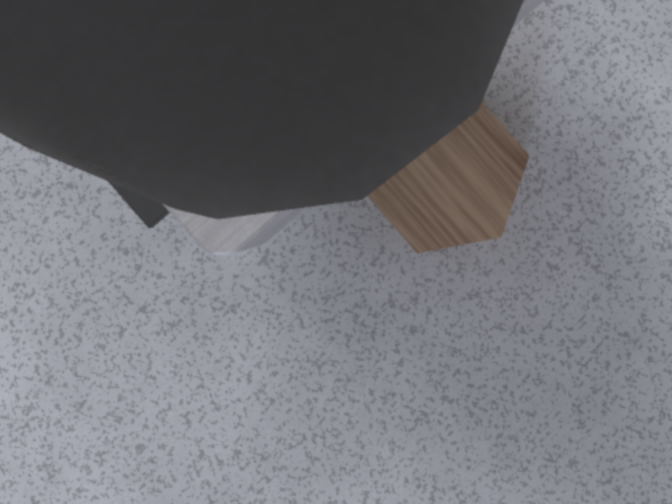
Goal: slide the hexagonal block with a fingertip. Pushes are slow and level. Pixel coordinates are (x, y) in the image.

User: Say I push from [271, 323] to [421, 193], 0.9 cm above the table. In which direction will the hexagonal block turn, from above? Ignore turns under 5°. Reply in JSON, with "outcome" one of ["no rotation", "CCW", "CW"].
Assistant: {"outcome": "no rotation"}
